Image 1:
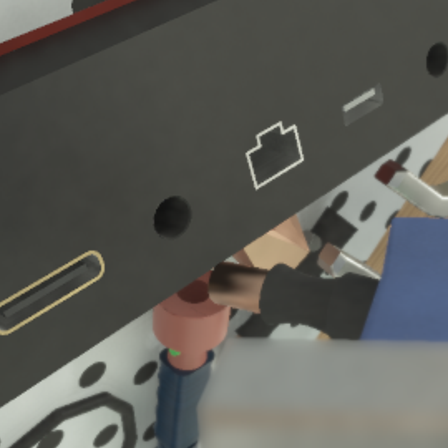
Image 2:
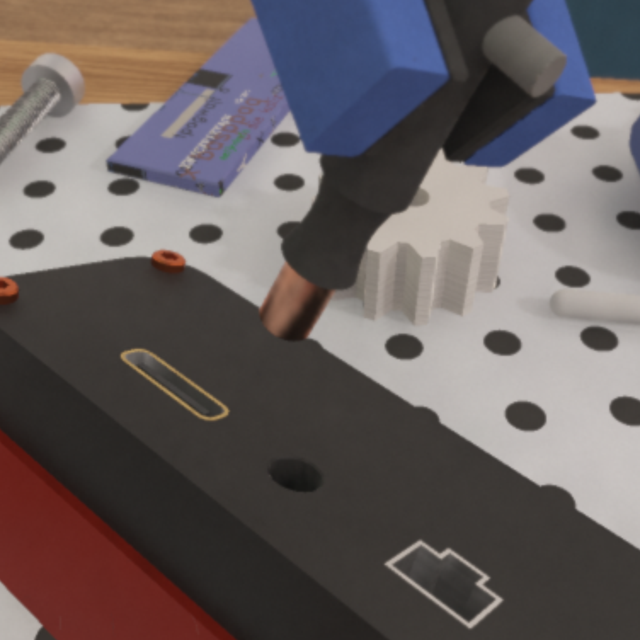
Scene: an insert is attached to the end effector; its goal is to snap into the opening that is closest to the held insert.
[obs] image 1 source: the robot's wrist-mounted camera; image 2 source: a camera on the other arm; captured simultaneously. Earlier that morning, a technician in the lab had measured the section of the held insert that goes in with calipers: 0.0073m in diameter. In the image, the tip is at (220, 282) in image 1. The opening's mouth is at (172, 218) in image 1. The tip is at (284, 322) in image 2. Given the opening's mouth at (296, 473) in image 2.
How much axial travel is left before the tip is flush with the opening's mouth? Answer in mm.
21.1 mm
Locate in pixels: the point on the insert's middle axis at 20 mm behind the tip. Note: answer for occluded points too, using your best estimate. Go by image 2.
(352, 202)
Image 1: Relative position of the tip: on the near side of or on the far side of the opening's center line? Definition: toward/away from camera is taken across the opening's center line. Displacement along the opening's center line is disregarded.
near side
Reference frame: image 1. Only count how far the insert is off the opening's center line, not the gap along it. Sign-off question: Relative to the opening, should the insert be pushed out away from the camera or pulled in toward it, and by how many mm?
Out away from the camera, 2.5 mm
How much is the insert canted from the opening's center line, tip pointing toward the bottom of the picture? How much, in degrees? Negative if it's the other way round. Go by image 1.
10
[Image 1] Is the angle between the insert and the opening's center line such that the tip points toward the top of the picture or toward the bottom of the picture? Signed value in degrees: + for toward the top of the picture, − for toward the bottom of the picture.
-10
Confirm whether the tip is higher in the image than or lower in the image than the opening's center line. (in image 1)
lower
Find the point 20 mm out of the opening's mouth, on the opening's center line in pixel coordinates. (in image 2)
(334, 350)
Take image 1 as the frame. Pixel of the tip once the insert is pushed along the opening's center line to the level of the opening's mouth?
(146, 248)
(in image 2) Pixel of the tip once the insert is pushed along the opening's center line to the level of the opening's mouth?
(248, 453)
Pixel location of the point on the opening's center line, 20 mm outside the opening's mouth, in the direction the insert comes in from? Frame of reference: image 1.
(243, 246)
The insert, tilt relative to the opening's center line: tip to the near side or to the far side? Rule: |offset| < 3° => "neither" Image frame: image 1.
near side
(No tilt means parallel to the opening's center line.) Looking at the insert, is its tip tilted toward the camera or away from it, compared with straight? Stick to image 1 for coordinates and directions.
toward
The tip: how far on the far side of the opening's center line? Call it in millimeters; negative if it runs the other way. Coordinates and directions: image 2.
1.6
